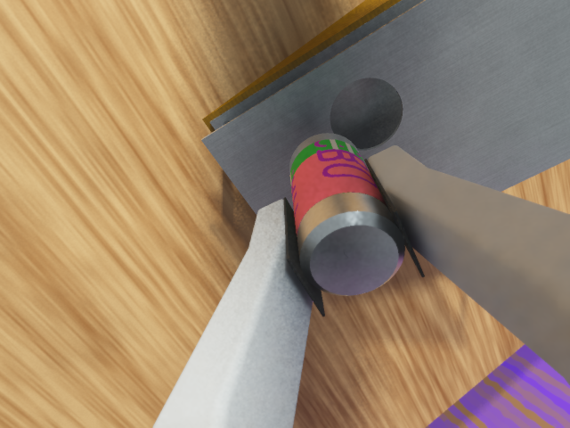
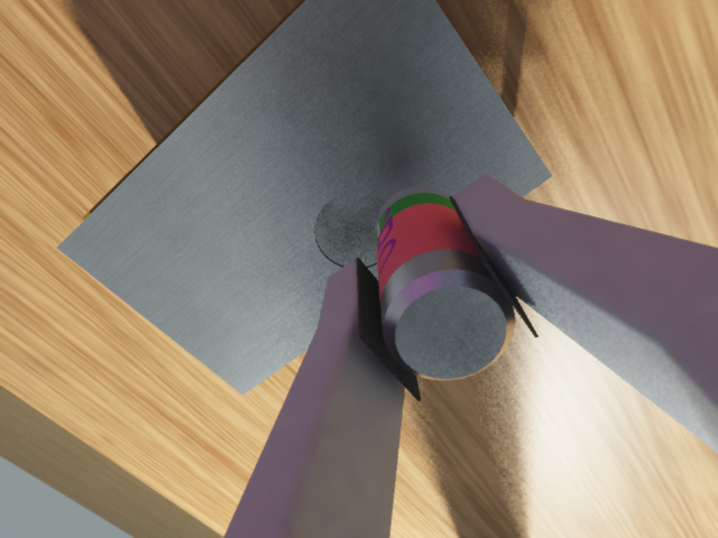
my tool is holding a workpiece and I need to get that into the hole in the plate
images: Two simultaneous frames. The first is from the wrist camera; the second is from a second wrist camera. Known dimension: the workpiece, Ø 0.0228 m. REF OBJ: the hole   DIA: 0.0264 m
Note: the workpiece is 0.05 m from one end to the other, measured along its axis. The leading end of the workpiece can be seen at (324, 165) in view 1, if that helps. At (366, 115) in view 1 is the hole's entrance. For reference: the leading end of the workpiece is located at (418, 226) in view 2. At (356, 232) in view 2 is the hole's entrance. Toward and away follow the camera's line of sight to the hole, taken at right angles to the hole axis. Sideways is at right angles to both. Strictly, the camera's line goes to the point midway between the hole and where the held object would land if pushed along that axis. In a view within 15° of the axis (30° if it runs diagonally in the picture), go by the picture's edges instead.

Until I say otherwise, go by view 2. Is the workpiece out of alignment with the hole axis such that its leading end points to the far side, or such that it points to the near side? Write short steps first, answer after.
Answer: If it were straight, the workpiece would be seen about 24° from end-on
It's seen about 23° from end-on
Its rear end leans 24 - 23 = 1° to the near side, so its leading end points to the far side
Answer: Far side

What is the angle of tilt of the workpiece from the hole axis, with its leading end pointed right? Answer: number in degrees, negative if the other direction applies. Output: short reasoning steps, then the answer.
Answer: Leading end at (418, 226)
30 mm back along its center line: (434, 280)
If it were straight, that would be at (436, 283)
The difference has a component of 1.4 px left
At about 4.91 px/mm, that's 1.4 / 4.91 = 0.3 mm
Its rear end leans asin(0.3 / 30) = 1° that way, so its leading end points right
Answer: 1

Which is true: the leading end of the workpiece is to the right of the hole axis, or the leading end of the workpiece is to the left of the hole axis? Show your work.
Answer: Leading end at (418, 226), hole at (356, 232)
Gap along the axis ≈ 23.3 mm
Pushed straight in, it lands at (408, 196)
Its miss has a component of 57.2 px right
Scale that way ≈ 3.26 px/mm
Offset = 57.2 / 3.26 = 17.5 mm
Answer: Right

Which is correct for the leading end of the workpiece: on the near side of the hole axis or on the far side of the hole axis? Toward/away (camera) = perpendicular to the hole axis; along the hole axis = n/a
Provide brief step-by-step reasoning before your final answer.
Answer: View 2: leading end at (418, 226), hole at (356, 232)
View 1: leading end at (324, 165), hole at (366, 115)
Let g be the gap along the axis, d the offset away from view 2's camera, and s the offset to the right in view 2
s ≈ 17.6 mm
In view 2 it looks -1.2 mm out along the axis: 0.4 g + 0.91 d - 0.13 s = -1.2
In view 1 it looks 3.9 mm out along the axis: 0.35 g - 0.72 d - 0.61 s = 3.9
Solving: g = 23.3 mm, d = -9.0 mm
Answer: Near side

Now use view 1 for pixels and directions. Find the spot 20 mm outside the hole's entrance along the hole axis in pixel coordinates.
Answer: (379, 133)

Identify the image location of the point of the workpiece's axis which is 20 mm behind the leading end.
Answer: (333, 194)

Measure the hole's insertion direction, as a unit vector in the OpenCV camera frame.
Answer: [-0.03, -0.50, 0.87]

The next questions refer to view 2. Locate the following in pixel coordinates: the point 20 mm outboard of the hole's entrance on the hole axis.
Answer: (357, 261)

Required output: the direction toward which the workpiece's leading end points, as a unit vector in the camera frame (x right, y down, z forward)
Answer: [0.00, -0.45, 0.89]

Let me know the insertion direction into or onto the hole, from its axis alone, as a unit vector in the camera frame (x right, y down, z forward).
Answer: [-0.02, -0.47, 0.88]

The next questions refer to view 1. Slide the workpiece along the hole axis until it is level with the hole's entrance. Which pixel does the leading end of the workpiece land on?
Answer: (317, 140)
